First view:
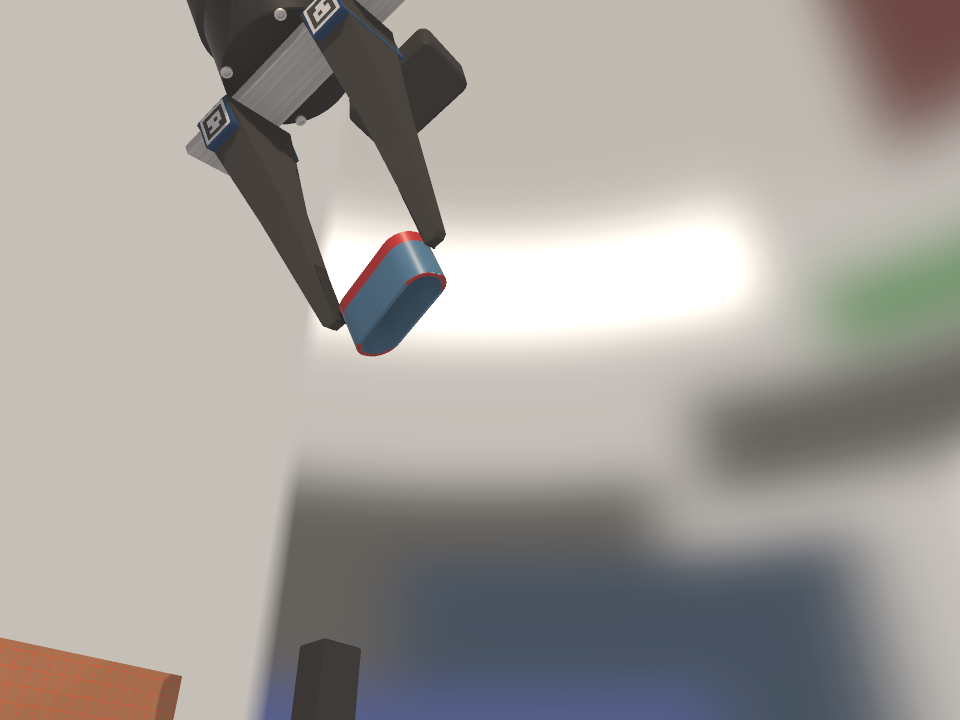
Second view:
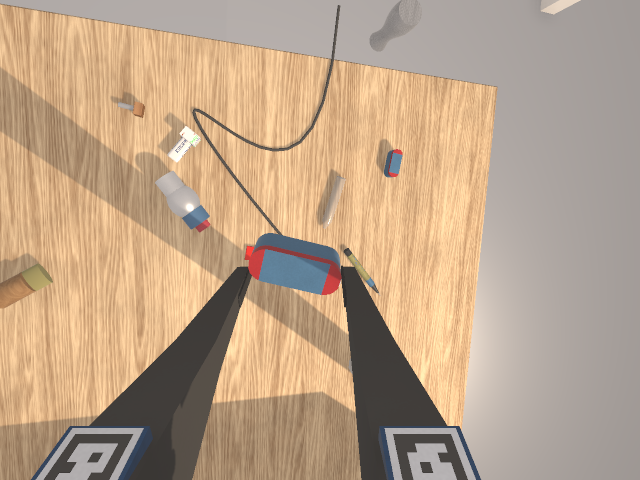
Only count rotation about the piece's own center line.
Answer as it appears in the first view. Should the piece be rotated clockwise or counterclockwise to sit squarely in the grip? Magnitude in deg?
Clockwise, 14.7°

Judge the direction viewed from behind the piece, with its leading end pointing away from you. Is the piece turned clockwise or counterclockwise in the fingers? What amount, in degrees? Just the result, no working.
Clockwise, 14.7°

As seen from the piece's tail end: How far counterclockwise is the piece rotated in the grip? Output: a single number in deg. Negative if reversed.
-14.7
